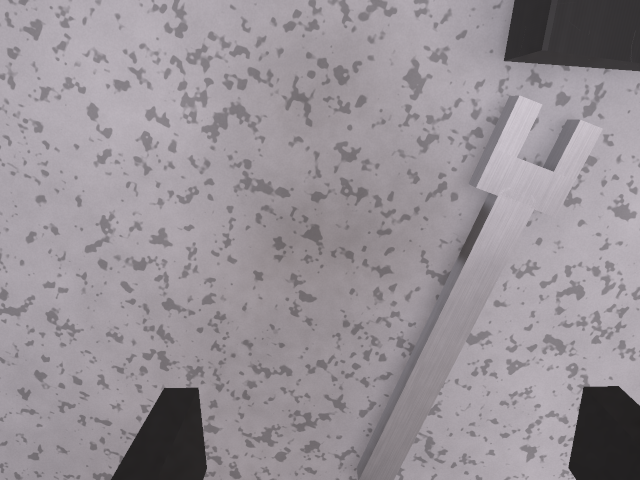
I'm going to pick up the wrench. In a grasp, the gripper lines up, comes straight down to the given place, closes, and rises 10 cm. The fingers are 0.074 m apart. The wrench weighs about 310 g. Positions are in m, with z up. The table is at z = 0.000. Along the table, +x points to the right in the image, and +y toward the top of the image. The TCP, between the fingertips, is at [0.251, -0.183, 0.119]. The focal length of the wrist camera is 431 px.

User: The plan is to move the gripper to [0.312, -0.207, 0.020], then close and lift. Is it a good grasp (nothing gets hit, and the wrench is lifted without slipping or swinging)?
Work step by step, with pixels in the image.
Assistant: Open fingertips: [406, 315] and [577, 314]
Their height above the table: 0.020 m
Way in: clear.
Between the pads: nothing. They close 0.010 m short of it.
Answer: No

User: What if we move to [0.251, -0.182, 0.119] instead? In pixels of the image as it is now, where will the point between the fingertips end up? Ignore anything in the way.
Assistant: [388, 425]

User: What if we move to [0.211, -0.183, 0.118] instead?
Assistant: [187, 425]

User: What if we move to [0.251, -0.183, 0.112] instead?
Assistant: [383, 406]

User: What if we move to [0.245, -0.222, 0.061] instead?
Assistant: [341, 406]
